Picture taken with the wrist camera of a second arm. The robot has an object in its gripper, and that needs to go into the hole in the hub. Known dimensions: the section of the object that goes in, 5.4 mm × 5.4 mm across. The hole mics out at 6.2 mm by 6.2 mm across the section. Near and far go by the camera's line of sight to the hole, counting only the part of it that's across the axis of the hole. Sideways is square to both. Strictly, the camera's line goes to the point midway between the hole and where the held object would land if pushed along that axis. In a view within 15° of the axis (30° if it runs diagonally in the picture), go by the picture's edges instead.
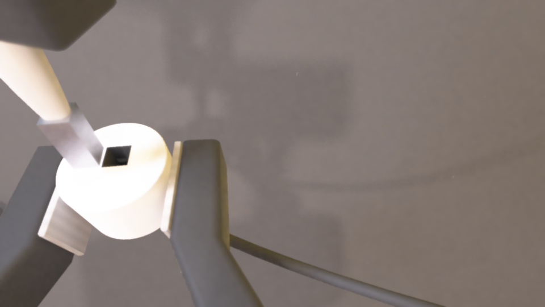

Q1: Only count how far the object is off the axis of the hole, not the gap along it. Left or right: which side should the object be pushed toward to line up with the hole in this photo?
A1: right
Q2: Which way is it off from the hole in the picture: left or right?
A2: Left
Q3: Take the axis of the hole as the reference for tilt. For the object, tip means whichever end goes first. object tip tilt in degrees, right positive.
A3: -3
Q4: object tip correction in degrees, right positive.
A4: 3
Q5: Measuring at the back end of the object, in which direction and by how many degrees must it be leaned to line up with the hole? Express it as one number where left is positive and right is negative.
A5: +3°
